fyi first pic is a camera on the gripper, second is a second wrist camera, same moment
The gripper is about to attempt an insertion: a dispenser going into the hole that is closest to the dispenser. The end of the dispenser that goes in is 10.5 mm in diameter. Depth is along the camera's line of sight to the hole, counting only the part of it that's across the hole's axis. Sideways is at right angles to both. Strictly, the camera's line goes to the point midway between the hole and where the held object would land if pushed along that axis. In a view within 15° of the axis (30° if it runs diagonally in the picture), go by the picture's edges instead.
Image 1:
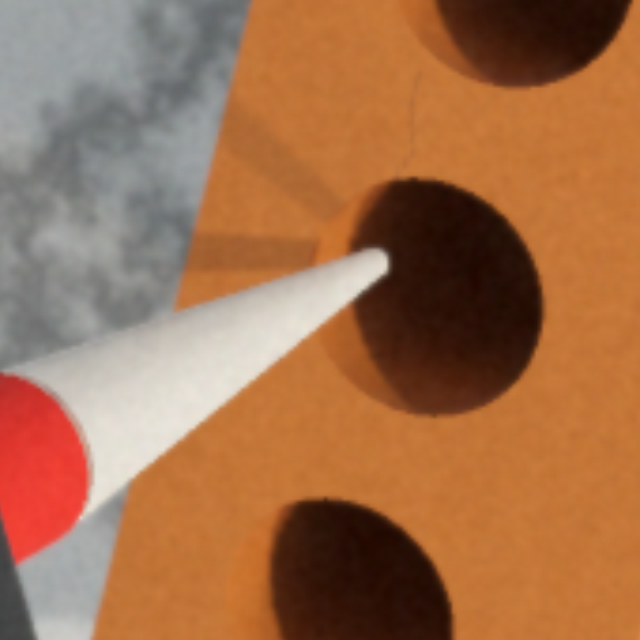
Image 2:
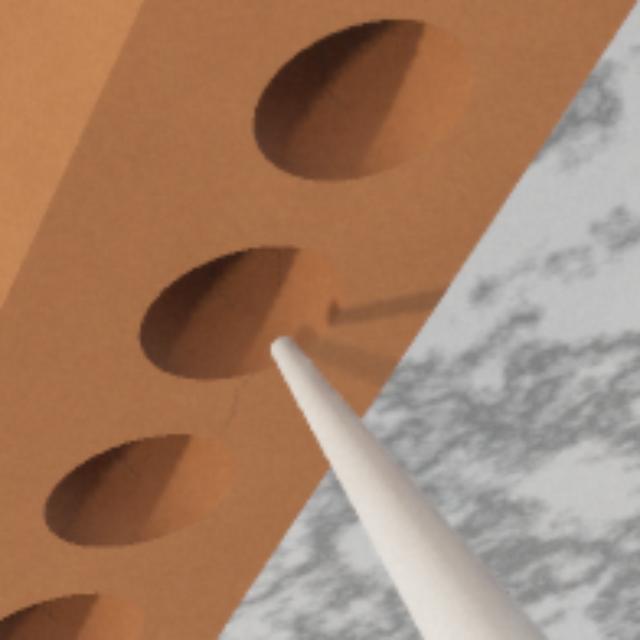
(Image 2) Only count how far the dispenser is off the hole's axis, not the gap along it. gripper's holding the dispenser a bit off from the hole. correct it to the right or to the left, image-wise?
to the left

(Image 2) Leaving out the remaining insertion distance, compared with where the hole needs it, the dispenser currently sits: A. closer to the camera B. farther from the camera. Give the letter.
B

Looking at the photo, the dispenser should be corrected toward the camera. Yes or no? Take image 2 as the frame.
Yes

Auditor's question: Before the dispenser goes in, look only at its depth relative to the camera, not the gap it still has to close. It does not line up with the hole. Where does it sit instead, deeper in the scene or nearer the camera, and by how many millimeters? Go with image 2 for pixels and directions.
Deeper in the scene, 3.6 mm

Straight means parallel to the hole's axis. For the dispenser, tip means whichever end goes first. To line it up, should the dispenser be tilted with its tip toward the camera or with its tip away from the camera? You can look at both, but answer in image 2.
Tilt it 3° with its tip toward the camera.

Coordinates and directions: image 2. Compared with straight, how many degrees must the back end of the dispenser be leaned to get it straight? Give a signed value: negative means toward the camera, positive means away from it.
+3°

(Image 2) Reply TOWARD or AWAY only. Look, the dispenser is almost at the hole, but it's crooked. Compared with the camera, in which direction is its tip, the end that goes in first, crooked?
AWAY

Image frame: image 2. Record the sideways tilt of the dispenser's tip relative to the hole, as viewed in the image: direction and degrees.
Left, 10°
